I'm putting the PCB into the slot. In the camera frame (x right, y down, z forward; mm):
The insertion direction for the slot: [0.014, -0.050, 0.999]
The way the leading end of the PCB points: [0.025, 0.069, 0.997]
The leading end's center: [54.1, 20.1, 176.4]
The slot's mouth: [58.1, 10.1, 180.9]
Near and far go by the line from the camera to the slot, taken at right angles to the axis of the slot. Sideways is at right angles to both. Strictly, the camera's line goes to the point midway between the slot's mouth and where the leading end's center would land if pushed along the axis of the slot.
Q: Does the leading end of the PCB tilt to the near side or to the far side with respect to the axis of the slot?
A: far side
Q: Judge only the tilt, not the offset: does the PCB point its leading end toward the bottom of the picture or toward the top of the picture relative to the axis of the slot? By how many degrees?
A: down, 6.0°
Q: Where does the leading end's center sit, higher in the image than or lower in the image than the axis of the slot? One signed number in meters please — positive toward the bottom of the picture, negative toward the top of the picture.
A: 0.0105
